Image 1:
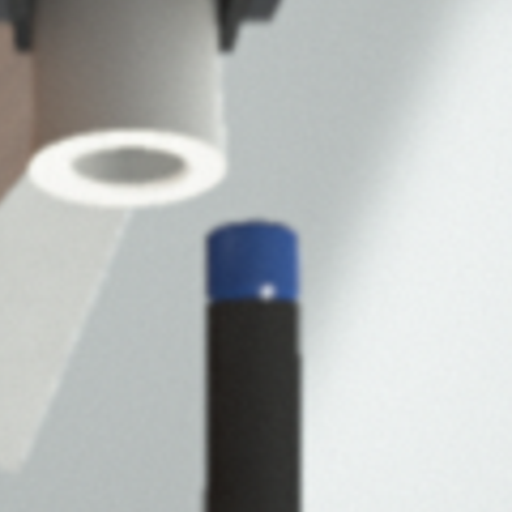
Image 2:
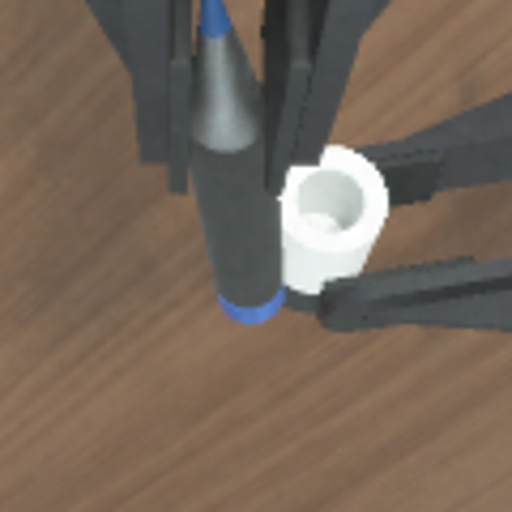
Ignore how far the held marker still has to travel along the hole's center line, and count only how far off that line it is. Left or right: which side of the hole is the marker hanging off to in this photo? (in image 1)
right
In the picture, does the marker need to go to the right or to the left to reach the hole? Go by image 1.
It needs to go to the left.
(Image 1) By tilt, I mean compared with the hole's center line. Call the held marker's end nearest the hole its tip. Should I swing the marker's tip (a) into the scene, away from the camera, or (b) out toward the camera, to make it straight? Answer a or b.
a
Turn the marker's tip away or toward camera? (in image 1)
away
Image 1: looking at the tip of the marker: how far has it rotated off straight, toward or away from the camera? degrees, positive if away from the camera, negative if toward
-6°
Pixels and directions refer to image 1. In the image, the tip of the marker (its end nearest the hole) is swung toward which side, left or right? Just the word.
right
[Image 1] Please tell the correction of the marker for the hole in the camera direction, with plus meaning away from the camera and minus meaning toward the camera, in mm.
-19.2 mm
